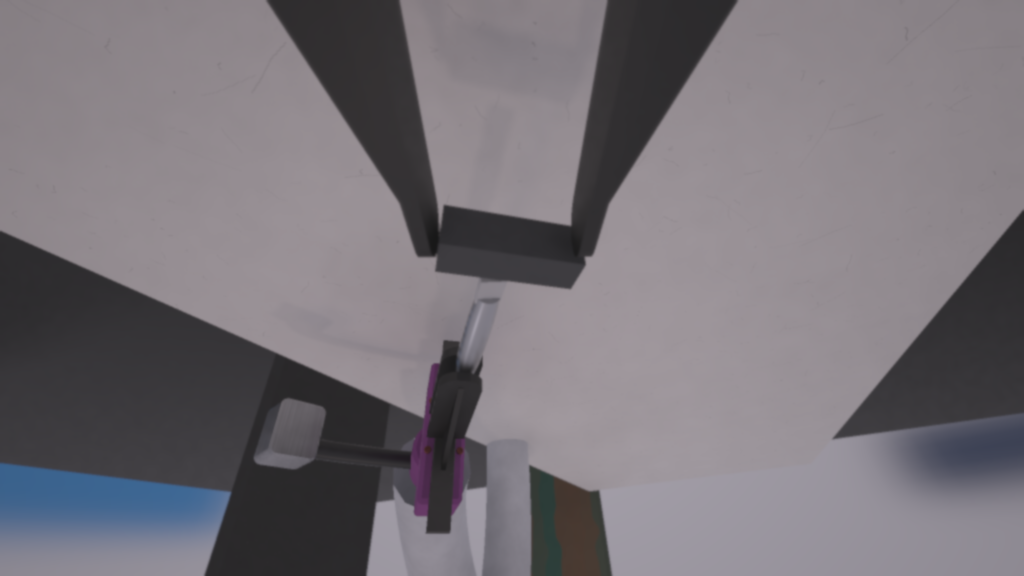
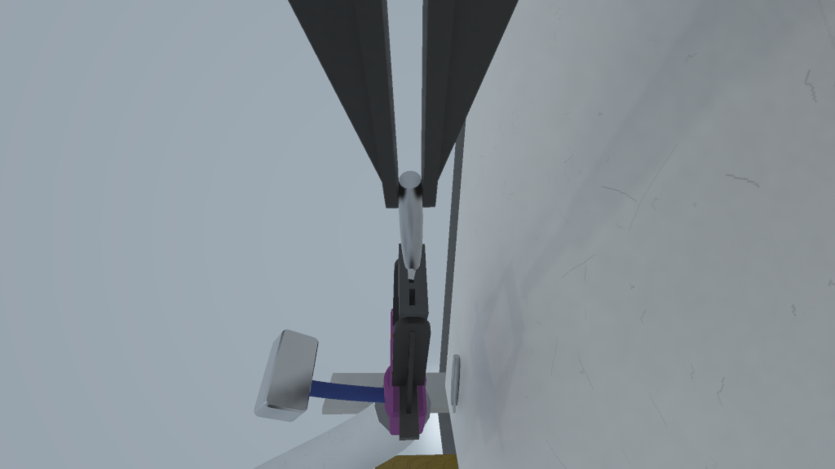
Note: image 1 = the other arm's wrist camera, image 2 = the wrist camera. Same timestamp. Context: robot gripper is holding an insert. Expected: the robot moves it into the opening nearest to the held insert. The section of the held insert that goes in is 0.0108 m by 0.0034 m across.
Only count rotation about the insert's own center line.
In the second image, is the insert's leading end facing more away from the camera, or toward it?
Away
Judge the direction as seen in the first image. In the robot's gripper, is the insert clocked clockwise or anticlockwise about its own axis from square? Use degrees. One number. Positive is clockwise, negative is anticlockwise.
-12.0
